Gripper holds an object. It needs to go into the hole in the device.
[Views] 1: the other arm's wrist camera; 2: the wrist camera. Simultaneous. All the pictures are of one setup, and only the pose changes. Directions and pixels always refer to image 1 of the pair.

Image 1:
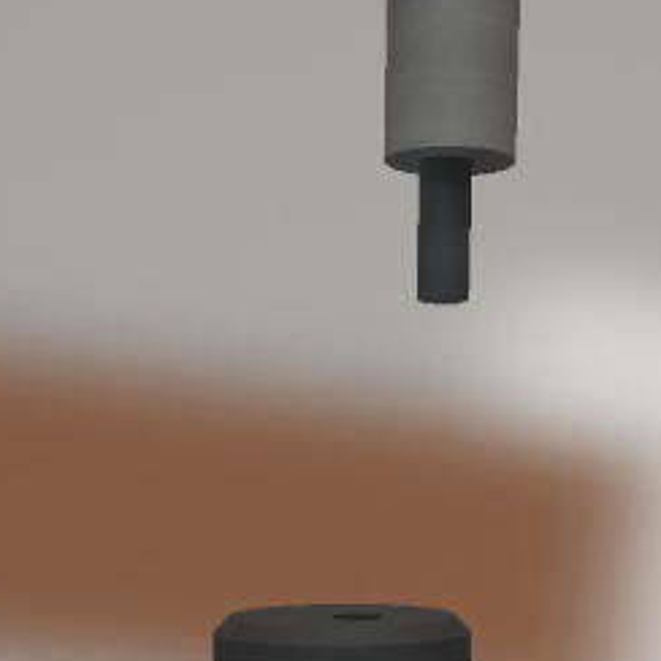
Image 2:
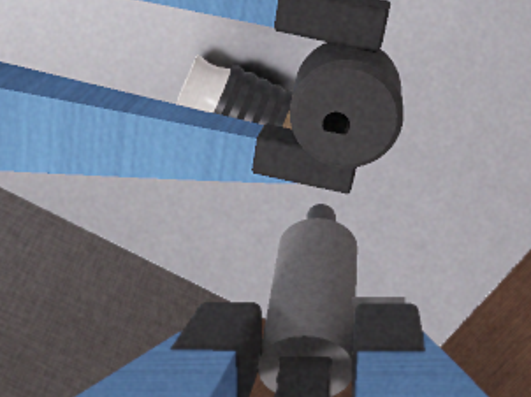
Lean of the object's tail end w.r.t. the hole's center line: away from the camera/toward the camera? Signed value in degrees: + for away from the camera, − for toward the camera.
0
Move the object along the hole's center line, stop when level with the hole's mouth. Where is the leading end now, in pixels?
(446, 617)
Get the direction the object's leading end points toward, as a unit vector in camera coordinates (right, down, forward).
[-0.02, 0.99, 0.12]
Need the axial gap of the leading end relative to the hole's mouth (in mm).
29 mm

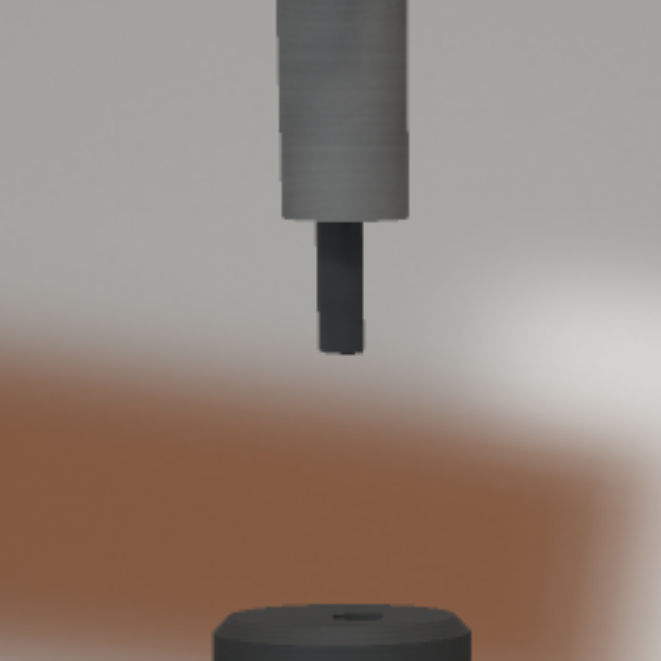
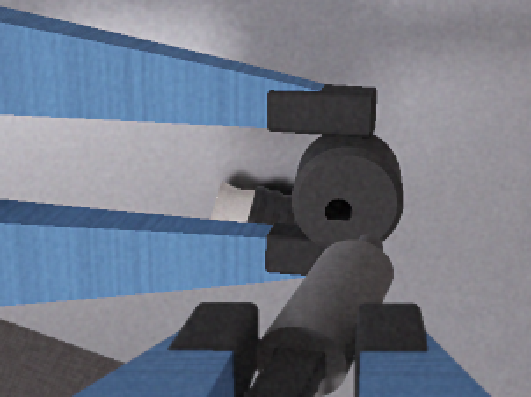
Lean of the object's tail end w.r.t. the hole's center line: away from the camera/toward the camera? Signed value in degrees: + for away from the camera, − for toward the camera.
-12
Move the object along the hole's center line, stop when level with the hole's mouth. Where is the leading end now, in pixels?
(349, 609)
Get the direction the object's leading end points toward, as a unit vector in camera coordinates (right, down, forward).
[-0.01, 0.94, 0.33]
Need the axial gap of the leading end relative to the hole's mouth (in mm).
25 mm

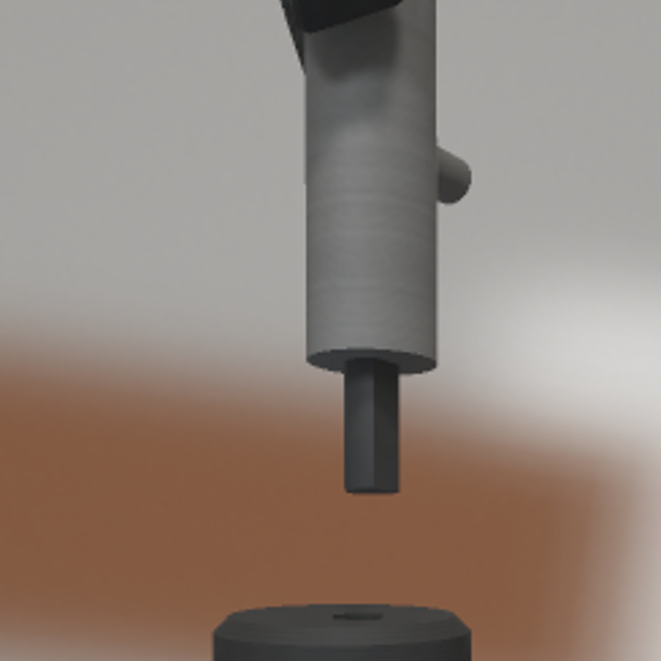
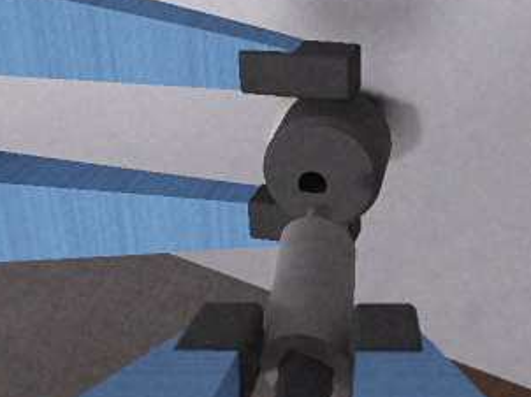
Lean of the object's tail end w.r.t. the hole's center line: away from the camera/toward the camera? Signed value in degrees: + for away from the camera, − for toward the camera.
7
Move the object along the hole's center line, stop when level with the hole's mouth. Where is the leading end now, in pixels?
(374, 612)
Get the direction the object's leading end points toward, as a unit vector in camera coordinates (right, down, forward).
[0.01, 1.00, -0.01]
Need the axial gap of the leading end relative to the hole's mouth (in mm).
12 mm

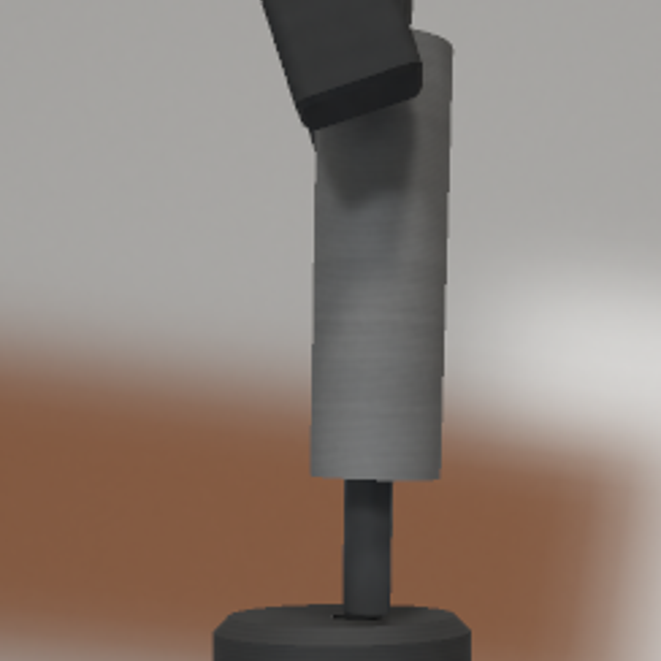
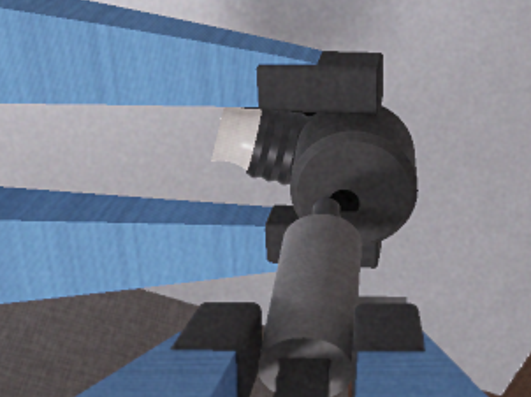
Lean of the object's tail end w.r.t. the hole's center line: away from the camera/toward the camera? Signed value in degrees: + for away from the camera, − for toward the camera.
-1
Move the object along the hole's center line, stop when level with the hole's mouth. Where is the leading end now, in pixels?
(372, 620)
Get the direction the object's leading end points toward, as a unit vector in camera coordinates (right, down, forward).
[-0.03, 0.99, 0.15]
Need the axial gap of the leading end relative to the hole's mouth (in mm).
1 mm

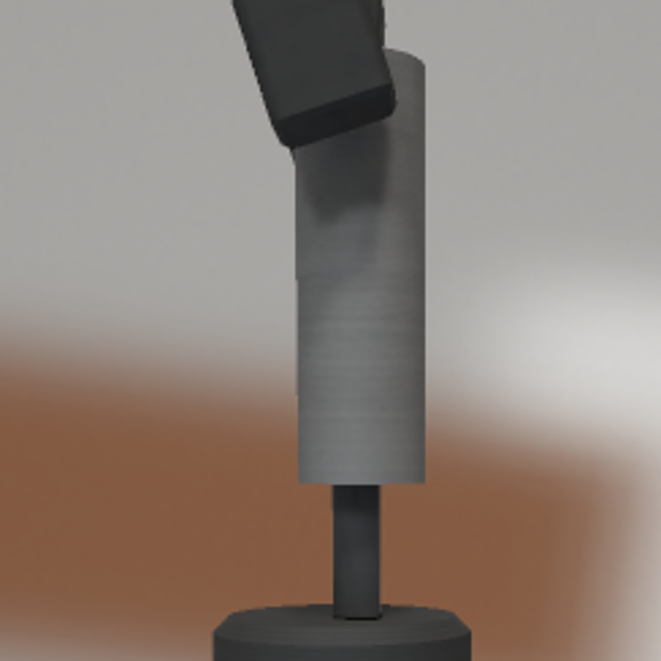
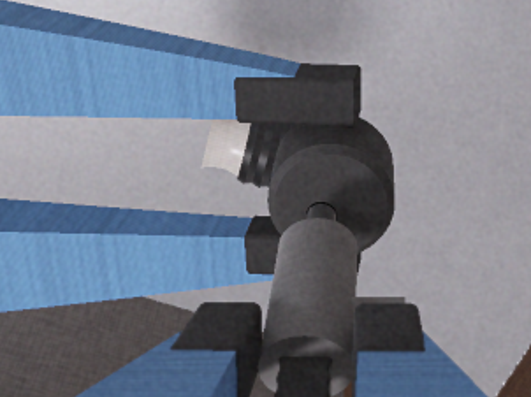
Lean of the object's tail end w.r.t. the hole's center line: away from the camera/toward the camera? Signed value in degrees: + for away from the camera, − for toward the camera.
0
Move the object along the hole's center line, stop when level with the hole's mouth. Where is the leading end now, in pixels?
(363, 616)
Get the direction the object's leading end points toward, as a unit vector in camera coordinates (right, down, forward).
[0.00, 0.99, 0.12]
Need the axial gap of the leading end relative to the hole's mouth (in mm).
0 mm
